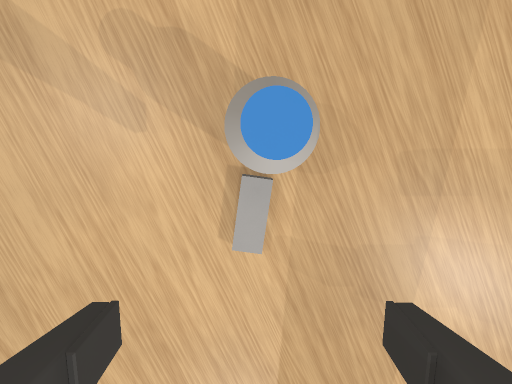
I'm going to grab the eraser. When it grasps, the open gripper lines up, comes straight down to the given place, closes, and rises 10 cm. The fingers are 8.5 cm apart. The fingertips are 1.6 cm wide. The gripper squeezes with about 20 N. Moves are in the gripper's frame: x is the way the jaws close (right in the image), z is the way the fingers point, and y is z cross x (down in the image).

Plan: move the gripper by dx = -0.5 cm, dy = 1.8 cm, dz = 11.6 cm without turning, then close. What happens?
It's held firmly, and lifts cleanly.

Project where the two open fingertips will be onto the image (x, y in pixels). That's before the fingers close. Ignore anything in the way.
(185, 248) and (305, 249)

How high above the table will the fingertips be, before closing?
0.5 cm

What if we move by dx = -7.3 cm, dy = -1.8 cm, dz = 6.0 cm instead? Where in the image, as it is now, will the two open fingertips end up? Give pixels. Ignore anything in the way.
(22, 218) and (192, 219)

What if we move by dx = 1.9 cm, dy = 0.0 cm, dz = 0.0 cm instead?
(178, 322) and (440, 322)

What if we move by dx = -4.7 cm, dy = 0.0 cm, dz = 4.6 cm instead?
(62, 264) and (243, 264)

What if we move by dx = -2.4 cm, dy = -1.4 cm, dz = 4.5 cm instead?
(109, 237) and (294, 237)
